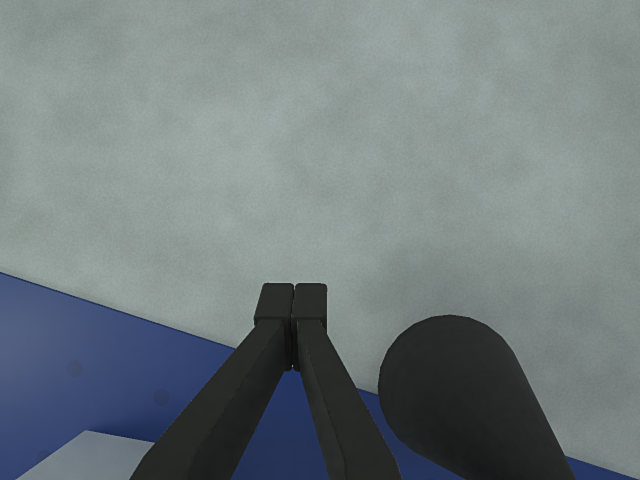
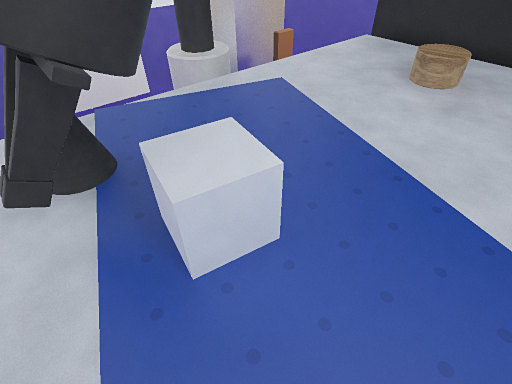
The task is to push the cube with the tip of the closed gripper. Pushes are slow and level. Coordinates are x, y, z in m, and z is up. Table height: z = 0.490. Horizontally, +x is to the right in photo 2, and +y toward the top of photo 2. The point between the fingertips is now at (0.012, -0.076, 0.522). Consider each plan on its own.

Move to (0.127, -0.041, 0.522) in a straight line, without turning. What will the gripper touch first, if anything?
The cube

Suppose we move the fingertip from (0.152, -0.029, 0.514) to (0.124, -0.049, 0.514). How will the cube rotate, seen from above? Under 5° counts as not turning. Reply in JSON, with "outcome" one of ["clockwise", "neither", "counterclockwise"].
{"outcome": "counterclockwise"}

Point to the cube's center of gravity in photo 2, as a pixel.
(213, 193)

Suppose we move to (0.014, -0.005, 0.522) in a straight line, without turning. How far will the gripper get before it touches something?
About 0.041 m

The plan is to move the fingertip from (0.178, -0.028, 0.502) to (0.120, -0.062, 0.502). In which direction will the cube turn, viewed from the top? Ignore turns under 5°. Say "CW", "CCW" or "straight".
CCW

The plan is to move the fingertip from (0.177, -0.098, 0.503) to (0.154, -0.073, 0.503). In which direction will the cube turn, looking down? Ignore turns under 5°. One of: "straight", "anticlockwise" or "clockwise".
anticlockwise

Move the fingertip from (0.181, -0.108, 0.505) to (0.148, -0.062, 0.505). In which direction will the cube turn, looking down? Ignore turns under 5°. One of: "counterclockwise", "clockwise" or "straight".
counterclockwise

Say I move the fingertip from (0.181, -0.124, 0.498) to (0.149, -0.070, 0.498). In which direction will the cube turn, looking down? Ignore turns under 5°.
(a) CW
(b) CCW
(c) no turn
b
